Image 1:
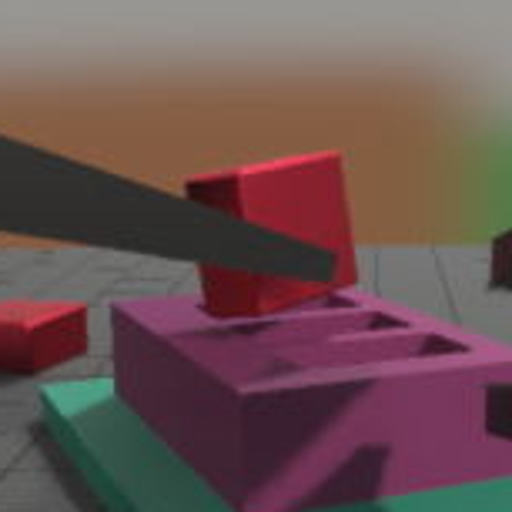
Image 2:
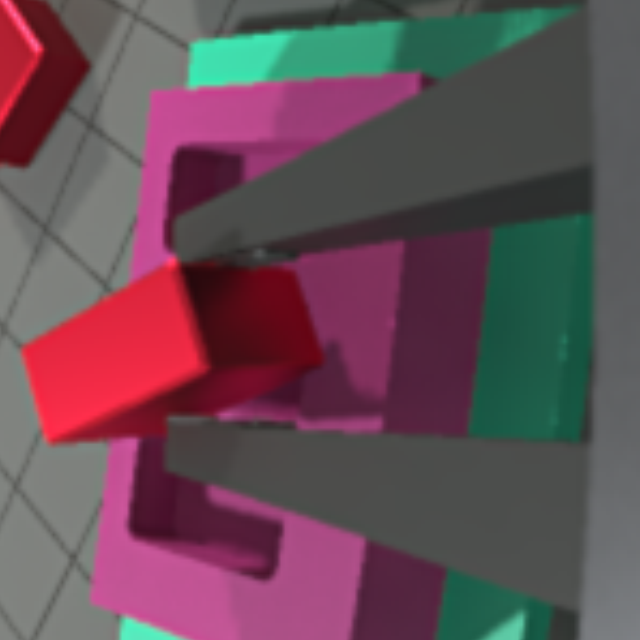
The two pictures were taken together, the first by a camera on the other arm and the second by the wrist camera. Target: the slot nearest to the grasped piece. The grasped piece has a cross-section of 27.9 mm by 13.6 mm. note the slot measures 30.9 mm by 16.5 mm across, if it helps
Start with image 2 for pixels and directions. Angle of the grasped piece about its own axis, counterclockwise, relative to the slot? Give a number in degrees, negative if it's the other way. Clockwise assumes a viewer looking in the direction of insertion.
27
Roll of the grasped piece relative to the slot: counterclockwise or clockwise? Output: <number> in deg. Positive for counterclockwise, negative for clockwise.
27
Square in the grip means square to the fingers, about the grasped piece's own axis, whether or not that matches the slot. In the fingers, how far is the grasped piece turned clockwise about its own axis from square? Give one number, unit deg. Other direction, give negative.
-21
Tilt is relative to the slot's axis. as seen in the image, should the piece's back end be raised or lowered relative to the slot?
it should be raised.
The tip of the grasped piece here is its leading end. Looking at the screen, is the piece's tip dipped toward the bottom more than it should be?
No
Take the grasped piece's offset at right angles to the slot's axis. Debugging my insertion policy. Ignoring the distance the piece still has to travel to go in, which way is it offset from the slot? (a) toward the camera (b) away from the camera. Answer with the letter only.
a
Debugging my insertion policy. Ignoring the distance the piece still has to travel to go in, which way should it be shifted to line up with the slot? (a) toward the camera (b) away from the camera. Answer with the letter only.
b
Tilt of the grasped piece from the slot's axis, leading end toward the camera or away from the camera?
away
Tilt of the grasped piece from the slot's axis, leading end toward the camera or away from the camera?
away
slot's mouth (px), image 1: (321, 325)
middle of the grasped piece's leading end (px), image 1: (285, 300)
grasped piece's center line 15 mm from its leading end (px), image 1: (271, 217)
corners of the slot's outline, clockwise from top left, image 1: (225, 324), (377, 310), (418, 326), (257, 342)
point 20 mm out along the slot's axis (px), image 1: (320, 215)
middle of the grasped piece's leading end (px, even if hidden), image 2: (232, 354)
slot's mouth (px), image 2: (223, 351)
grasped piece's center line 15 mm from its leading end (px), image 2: (158, 356)
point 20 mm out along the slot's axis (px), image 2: (114, 339)
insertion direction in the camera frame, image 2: [0.80, 0.06, 0.60]
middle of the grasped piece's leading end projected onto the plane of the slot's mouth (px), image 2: (259, 356)
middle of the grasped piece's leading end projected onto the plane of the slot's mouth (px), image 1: (285, 329)
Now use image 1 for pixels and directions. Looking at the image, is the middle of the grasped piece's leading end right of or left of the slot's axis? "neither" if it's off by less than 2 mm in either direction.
left
